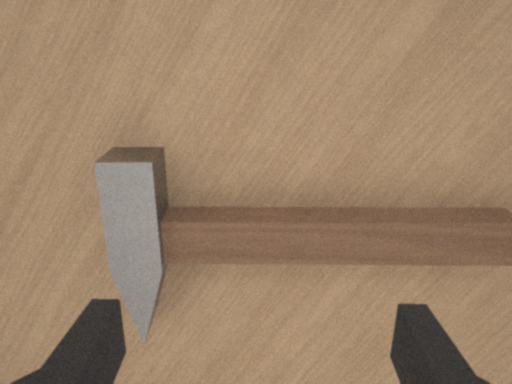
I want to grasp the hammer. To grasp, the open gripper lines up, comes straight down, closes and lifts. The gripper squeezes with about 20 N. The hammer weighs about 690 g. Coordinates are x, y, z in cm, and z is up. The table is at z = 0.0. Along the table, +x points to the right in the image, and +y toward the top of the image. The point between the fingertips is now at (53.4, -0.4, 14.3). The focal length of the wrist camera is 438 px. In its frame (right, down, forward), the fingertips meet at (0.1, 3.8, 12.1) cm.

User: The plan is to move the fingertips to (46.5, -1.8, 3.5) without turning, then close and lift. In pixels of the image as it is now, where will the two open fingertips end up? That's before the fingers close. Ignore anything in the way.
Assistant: (55, 213) and (199, 215)

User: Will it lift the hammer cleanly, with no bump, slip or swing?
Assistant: No.

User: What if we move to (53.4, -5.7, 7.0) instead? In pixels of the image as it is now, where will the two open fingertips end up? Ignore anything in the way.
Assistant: (180, 318) and (338, 321)

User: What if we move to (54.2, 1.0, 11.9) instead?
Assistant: (165, 243) and (404, 247)

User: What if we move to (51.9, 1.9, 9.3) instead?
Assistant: (115, 185) and (322, 188)

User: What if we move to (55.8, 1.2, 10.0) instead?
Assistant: (221, 213) and (433, 216)

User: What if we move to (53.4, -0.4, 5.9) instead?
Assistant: (177, 207) and (342, 210)

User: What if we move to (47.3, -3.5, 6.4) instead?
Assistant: (51, 271) and (209, 274)
